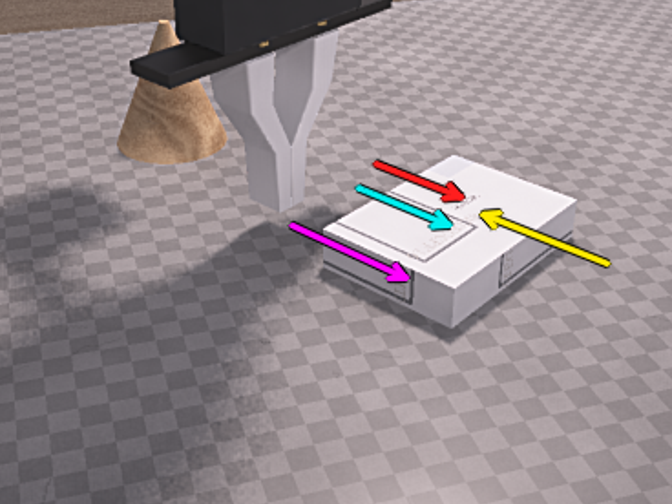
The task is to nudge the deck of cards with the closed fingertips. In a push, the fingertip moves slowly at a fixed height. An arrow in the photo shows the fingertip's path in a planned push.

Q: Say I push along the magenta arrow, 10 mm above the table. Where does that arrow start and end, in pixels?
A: From (292, 225) to (405, 277)

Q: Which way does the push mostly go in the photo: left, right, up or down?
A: right

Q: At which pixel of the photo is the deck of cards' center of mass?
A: (452, 232)

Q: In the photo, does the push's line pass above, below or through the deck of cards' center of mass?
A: Below it

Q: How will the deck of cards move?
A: It slides, and turns counterclockwise by about 40° (seen from above).
